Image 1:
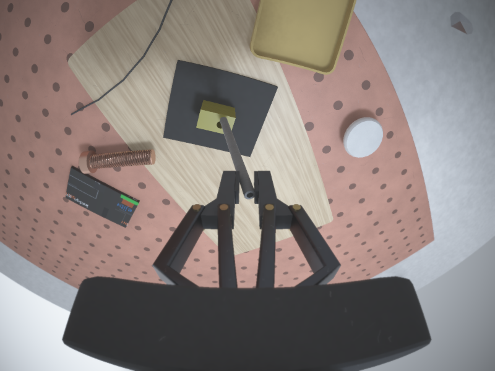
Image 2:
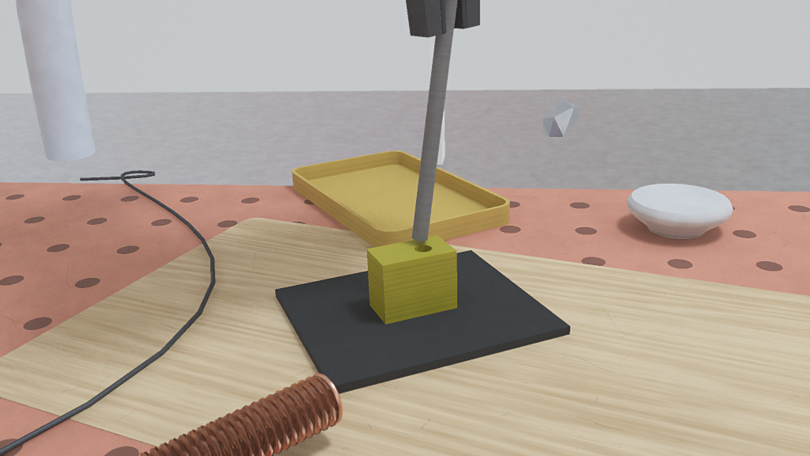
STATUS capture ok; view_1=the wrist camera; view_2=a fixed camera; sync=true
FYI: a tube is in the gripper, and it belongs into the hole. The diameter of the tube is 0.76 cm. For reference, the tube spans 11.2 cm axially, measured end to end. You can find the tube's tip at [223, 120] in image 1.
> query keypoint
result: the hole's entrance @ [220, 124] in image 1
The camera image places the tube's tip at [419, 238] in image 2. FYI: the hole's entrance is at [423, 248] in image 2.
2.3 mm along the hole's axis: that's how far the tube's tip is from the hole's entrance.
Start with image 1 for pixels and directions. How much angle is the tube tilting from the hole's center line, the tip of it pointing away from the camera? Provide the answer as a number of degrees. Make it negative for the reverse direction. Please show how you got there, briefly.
Tip at [223, 120]
50 mm back along its center line: [232, 145]
If it were straight, that would be at [222, 144]
The difference has a component of 0.6 px away from the camera
At about 1.04 px/mm, that's 0.6 / 1.04 = 0.6 mm
Its tail end leans asin(0.6 / 50) = 1° that way, so its tip points towards the camera
=> -1

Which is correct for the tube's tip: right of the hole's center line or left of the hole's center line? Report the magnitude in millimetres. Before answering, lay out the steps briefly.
Tip at [223, 120], hole at [220, 124]
Gap along the axis ≈ 2.3 mm
Pushed straight in, it lands at [223, 119]
Its miss has a component of 2.6 px right
Scale that way ≈ 0.97 px/mm
Offset = 2.6 / 0.97 = 2.7 mm
=> 2.7 mm right

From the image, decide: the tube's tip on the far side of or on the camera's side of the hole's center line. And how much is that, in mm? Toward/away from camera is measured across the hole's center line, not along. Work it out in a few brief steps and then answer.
Image 1: tip at [223, 120], hole at [220, 124]
Image 2: tip at [419, 238], hole at [423, 248]
Let g be the gap along the axis, d the offset away from image 1's camera, and s the offset to the right in image 1
s ≈ 2.7 mm
In image 1 it looks -4.9 mm out along the axis: 0.42 g + 0.91 d - 0.01 s = -4.9
In image 2 it looks 4.8 mm out along the axis: 0.92 g - 0.32 d + 0.23 s = 4.8
Solving: g = 2.3 mm, d = -6.4 mm
=> 6.4 mm to the camera's side

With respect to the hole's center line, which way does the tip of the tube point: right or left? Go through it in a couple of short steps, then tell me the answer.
Tip at [223, 120]
50 mm back along its center line: [232, 145]
If it were straight, that would be at [222, 144]
The difference has a component of 9.9 px right
At about 1.2 px/mm, that's 9.9 / 1.2 = 8.2 mm
Its tail end leans asin(8.2 / 50) = 9° that way, so its tip points left
=> Left
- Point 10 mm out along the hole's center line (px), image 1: [220, 129]
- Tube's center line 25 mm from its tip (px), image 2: [425, 187]
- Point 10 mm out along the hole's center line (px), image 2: [422, 228]
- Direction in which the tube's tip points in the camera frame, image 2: [-0.11, 0.95, 0.29]
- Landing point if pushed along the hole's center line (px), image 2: [419, 242]

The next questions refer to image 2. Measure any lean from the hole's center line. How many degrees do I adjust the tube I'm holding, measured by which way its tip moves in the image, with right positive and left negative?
8°

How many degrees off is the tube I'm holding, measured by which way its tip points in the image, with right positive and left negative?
-8°
